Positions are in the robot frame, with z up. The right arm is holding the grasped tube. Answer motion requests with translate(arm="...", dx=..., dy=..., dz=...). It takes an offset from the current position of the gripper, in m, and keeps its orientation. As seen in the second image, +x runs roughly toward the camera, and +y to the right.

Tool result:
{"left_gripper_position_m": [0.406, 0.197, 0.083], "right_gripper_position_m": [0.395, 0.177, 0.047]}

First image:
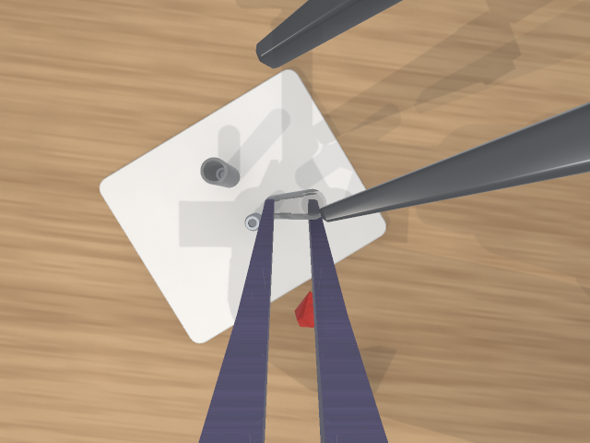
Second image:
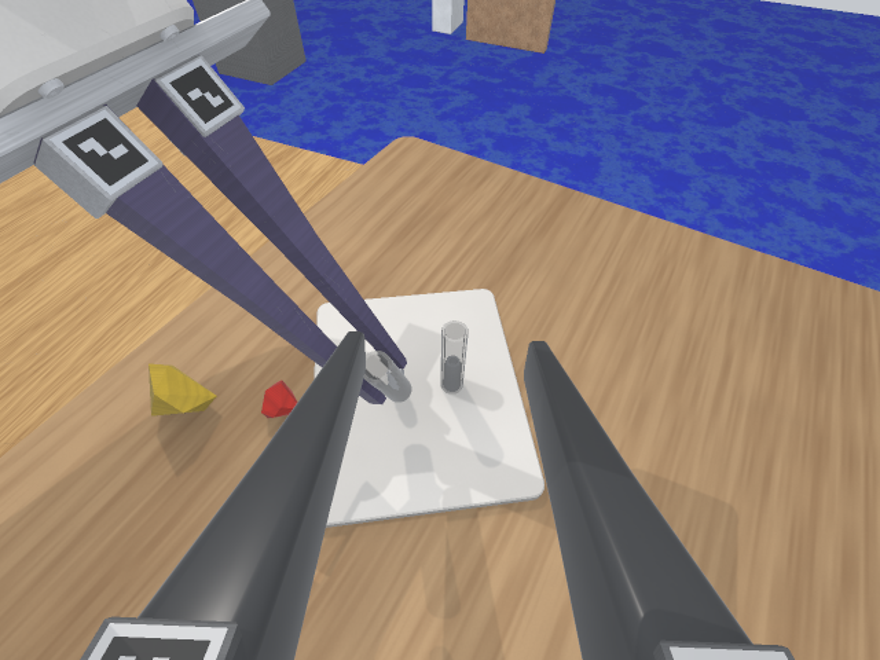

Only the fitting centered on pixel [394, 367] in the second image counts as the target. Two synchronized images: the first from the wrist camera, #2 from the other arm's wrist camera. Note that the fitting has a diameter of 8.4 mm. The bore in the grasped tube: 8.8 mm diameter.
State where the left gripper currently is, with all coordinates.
[0.406, 0.197, 0.083]
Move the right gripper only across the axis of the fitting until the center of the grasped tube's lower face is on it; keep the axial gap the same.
translate(arm="right", dx=-0.013, dy=-0.002, dz=0.000)
